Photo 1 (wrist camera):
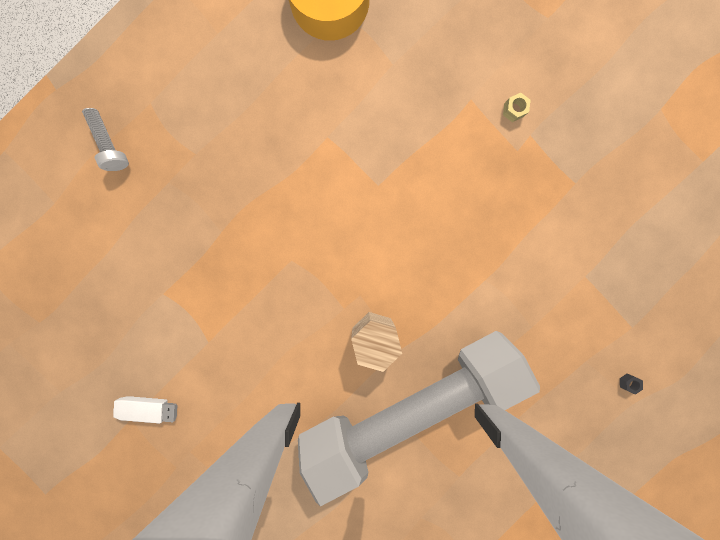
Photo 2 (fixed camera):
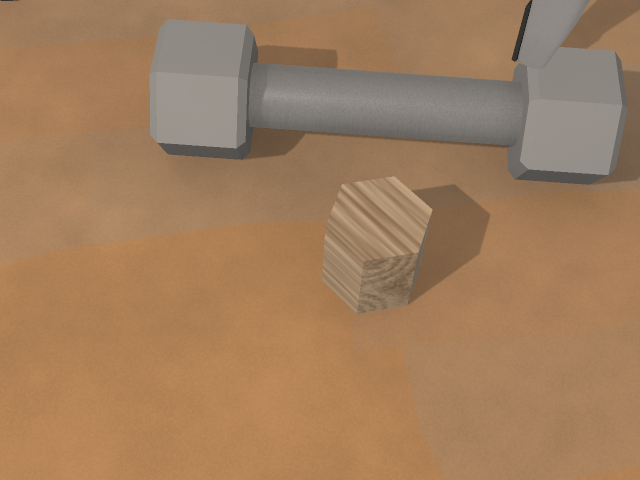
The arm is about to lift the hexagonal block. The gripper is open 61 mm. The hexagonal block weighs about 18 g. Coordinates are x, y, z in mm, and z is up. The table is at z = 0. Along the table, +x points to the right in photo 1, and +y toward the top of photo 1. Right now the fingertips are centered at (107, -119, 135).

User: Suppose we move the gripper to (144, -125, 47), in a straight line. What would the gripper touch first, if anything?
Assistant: Nothing

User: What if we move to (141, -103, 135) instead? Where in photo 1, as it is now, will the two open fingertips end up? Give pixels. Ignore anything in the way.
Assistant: (397, 363) and (572, 364)

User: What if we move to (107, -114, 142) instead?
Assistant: (296, 404) and (482, 405)
